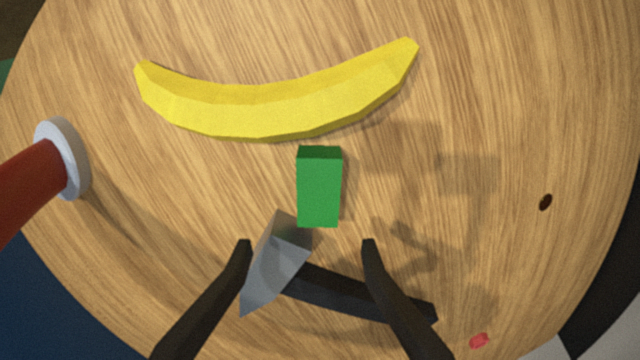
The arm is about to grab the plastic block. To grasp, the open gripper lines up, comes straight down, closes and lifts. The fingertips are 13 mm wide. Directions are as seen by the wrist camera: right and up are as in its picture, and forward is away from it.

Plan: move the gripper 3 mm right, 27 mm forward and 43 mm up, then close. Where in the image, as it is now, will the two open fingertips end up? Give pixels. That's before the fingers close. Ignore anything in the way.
(265, 174) and (359, 173)

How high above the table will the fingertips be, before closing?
9 mm

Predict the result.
It's held firmly, and lifts cleanly.

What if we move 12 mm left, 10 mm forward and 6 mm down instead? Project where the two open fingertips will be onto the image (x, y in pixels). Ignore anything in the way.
(239, 250) and (339, 252)

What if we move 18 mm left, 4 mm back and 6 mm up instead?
(220, 236) and (329, 238)
